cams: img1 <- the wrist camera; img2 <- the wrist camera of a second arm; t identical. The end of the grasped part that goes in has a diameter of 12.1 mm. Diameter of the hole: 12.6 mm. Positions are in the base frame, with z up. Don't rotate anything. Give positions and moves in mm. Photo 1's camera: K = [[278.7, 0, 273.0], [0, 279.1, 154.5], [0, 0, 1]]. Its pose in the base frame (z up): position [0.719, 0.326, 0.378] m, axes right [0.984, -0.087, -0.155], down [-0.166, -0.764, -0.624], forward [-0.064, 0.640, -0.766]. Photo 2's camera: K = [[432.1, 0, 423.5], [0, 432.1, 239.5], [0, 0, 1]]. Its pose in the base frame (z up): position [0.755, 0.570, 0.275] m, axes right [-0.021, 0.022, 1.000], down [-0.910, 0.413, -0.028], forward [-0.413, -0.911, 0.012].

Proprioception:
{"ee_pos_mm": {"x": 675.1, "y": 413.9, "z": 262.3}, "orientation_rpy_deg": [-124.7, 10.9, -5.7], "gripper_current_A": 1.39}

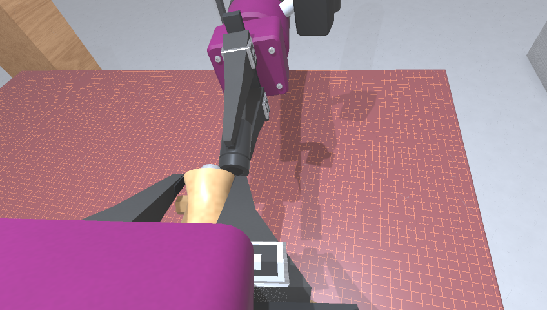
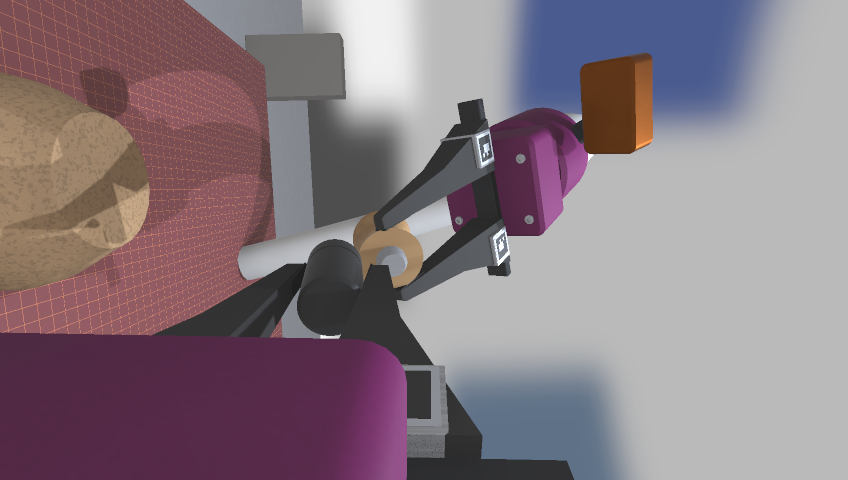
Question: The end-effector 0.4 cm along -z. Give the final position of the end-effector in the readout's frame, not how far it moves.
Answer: {"x": 675.1, "y": 413.9, "z": 258.3}
